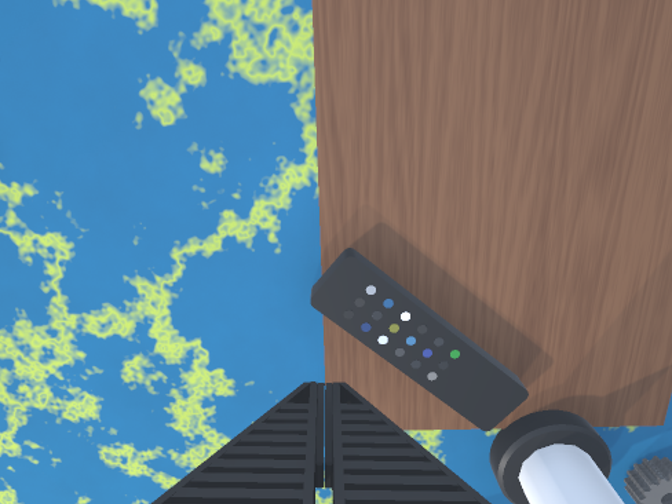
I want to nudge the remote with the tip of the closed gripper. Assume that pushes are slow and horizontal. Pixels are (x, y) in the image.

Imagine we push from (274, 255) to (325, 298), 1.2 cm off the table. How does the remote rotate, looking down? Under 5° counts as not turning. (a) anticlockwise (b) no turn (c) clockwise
b
